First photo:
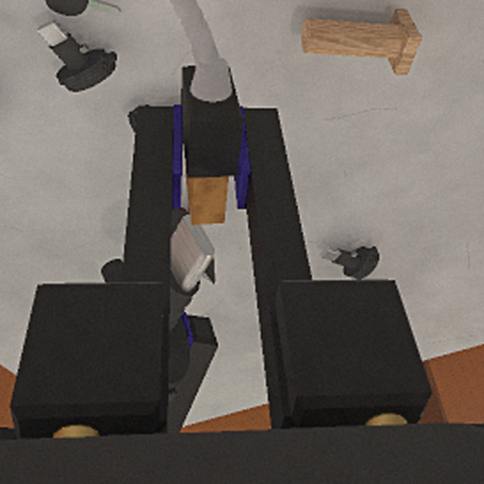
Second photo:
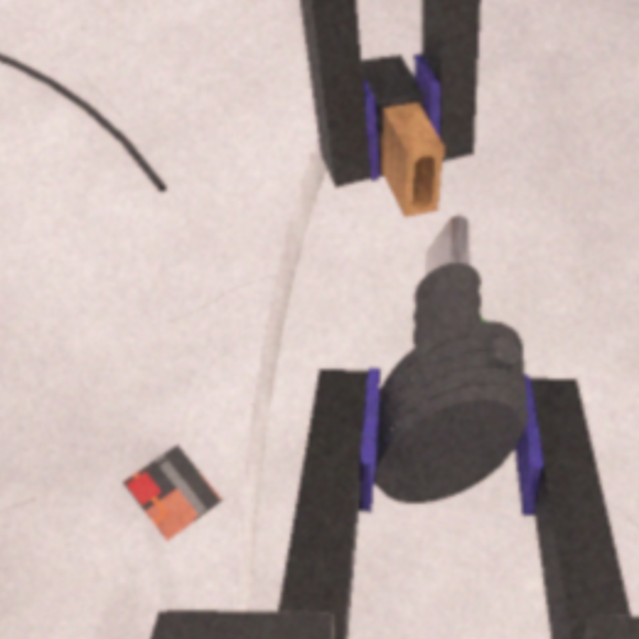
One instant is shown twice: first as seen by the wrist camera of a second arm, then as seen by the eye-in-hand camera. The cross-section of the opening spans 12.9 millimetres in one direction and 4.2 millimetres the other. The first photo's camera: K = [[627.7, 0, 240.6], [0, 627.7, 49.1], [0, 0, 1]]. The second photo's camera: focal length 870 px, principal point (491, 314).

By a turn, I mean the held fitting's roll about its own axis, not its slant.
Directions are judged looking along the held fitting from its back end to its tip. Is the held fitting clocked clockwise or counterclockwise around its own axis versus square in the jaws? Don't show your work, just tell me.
clockwise

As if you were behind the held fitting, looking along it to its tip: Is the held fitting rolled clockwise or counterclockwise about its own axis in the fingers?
clockwise

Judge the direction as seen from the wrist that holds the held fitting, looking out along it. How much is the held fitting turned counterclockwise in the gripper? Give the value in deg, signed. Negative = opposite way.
-23
